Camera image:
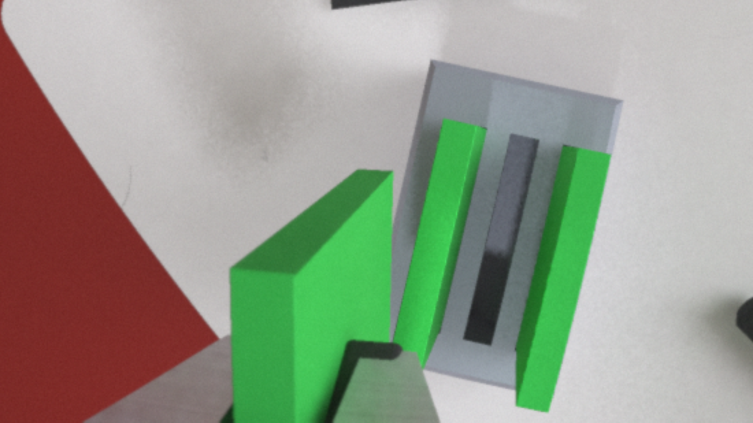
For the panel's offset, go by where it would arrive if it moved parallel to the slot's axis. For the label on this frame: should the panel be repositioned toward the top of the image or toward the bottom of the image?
Top
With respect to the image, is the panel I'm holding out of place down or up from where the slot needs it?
down
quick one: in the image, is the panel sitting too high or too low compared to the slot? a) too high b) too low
b
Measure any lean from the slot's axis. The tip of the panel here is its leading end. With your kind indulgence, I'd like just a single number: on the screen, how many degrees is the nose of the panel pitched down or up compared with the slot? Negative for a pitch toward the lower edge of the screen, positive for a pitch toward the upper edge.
+6°
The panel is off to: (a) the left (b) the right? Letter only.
a
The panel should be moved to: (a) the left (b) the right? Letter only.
b
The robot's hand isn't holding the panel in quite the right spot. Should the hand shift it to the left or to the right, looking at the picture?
It should shift it to the right.
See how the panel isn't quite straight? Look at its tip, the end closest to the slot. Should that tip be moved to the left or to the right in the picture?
Right
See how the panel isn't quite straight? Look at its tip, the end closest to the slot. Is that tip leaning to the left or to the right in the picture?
Left
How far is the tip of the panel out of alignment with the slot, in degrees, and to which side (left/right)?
2 degrees, left
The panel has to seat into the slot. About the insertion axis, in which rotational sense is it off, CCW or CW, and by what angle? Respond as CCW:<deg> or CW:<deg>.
CCW:10
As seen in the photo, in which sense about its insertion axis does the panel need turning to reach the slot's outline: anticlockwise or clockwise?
clockwise
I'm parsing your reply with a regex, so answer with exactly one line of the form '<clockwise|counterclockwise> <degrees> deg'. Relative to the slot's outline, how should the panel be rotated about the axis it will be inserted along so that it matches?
clockwise 10 deg
